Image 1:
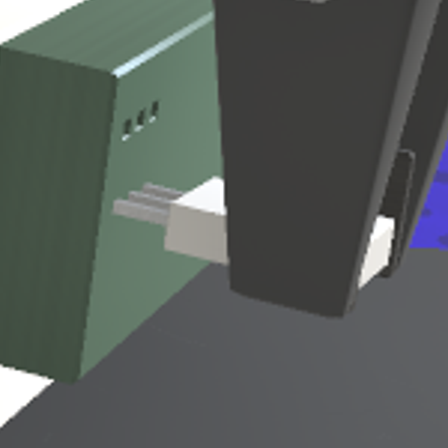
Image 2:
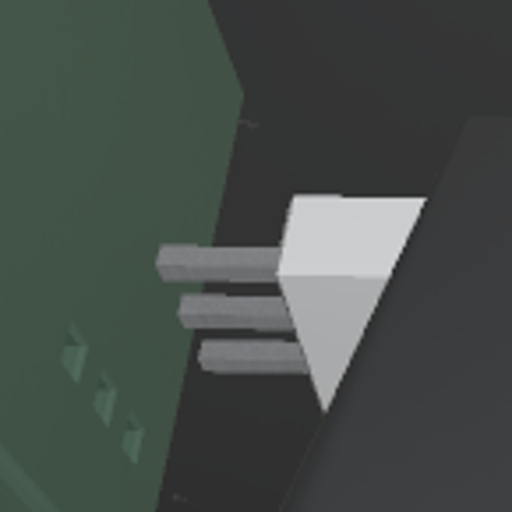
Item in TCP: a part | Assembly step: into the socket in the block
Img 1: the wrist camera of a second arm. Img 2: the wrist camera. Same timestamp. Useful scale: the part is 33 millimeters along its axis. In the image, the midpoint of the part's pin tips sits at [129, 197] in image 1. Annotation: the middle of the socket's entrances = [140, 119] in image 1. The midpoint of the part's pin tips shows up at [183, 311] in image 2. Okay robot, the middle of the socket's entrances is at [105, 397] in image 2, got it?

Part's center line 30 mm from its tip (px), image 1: [352, 251]
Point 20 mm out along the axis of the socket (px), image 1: [287, 154]
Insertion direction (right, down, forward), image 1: [-0.93, -0.22, 0.29]
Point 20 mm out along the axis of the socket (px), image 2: [446, 399]
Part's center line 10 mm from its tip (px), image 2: [338, 314]
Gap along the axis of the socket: 2 mm
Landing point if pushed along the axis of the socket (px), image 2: [160, 311]
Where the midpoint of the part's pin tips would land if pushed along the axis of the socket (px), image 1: [118, 195]
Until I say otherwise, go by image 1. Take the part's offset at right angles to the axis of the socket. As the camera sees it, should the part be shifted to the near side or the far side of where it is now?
the far side
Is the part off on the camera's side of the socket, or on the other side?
the camera's side
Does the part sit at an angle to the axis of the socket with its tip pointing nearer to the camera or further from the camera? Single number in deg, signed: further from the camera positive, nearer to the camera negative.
1
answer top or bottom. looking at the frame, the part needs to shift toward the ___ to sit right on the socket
top
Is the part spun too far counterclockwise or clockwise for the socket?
Clockwise
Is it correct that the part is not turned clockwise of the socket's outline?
No
